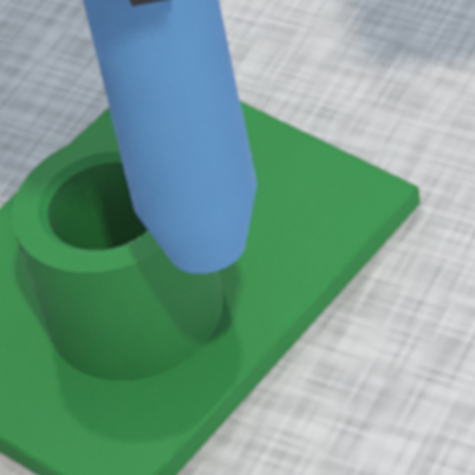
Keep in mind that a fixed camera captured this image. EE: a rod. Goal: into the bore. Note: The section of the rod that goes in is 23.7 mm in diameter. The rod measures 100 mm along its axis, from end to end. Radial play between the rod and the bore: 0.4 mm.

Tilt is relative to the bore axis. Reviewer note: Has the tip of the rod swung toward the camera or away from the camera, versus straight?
The tip has swung 9.4° toward the camera.
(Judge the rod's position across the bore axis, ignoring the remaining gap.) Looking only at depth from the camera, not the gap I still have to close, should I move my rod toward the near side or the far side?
Toward the far side.
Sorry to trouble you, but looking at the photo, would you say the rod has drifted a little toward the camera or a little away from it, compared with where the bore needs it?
toward
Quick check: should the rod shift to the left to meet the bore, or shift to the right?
It should shift to the left.
